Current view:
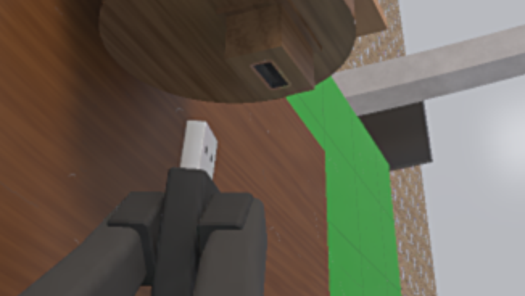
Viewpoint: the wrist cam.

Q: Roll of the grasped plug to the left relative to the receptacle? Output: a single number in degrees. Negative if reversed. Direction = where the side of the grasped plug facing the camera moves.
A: -16

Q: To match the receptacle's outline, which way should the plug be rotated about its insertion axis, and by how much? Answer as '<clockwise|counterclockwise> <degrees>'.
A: counterclockwise 16

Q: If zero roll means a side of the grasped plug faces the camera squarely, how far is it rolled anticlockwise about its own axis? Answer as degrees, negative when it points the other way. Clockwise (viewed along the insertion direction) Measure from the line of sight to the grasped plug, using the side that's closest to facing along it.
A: +16

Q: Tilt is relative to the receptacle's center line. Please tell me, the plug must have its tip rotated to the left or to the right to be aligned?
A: To the left.

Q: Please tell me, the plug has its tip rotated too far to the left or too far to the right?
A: Too far to the right.

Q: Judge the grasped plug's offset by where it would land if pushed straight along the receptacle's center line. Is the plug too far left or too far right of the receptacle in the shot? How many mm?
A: Left, 16.4 mm

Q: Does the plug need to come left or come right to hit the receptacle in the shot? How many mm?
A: Right, 16.4 mm

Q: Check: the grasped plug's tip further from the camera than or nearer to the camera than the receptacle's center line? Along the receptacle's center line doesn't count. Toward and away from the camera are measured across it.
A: Nearer

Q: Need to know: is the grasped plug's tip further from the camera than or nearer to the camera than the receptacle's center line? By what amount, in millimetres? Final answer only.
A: Nearer, 6.7 mm

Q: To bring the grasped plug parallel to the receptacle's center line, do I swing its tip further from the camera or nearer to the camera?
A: Further

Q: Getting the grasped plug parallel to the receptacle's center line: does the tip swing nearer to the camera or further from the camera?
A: Further

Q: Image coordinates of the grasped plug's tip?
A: (202, 130)

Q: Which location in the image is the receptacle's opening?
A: (271, 75)

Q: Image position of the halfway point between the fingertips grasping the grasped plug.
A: (193, 223)

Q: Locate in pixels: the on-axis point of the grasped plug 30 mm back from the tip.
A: (185, 256)

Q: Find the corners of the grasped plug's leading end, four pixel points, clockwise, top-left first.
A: (186, 119), (206, 121), (217, 141), (199, 139)

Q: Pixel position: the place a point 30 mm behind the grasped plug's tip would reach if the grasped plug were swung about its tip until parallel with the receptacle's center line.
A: (198, 254)

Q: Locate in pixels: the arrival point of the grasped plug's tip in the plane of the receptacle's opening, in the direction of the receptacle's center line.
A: (206, 58)

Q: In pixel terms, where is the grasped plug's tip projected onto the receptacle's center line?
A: (272, 145)

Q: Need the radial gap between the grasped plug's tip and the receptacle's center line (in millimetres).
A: 17.7 mm
